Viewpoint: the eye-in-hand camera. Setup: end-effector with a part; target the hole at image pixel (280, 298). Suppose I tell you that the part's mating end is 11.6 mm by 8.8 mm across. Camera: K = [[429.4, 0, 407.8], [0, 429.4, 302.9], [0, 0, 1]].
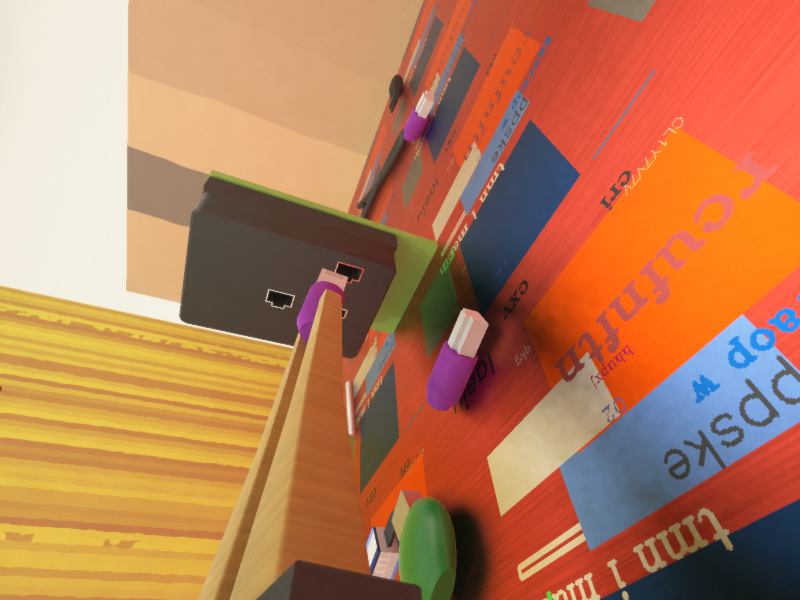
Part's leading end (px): (333, 278)
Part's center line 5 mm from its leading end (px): (331, 284)
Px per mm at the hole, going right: 2.0
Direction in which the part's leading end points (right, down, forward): [0.02, -0.53, 0.85]
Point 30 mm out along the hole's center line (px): (270, 339)
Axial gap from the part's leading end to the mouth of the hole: 20 mm
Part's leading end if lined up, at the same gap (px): (274, 324)
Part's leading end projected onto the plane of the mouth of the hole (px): (335, 253)
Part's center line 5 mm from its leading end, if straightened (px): (332, 285)
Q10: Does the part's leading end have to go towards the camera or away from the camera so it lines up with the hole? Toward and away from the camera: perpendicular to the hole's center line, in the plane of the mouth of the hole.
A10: Away
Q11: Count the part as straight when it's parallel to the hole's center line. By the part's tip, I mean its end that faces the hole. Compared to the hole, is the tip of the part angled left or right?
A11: Right.
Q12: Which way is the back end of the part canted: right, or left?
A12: It's canted left.
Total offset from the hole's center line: 39 mm
